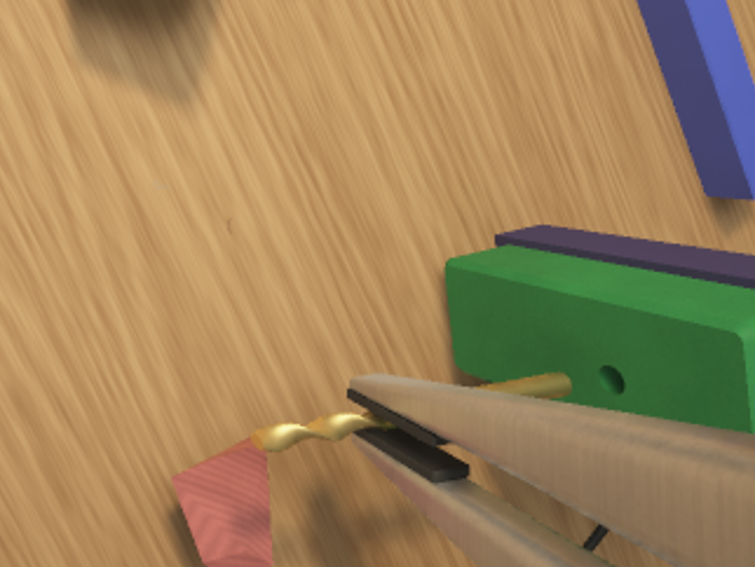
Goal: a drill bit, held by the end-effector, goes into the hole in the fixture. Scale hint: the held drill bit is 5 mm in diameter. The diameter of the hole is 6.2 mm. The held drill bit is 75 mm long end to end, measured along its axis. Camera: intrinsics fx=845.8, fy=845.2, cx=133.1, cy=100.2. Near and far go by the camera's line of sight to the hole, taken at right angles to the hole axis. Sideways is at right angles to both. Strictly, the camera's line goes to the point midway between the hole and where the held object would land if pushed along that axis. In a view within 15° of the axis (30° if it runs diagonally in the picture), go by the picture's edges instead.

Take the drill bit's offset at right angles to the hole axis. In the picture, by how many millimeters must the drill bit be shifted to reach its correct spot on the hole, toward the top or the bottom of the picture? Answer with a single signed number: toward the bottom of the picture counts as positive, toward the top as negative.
+2.1 mm
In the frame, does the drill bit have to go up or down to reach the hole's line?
It has to go down in the frame.
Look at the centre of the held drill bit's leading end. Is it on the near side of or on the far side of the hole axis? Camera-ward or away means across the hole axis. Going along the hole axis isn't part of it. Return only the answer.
Far side
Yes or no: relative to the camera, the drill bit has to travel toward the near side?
Yes
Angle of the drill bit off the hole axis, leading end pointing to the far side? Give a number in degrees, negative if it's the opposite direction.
3.5
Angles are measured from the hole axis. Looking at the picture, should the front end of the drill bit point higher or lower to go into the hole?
higher
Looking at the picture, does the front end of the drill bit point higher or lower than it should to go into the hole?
lower
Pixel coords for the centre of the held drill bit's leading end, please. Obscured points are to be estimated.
[563, 383]
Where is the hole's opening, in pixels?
[611, 380]
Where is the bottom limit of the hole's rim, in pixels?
[619, 394]
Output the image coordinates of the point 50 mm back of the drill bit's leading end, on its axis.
[370, 420]
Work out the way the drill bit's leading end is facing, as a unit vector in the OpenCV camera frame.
[0.93, -0.02, 0.37]
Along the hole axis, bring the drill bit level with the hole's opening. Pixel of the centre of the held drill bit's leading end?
[588, 375]
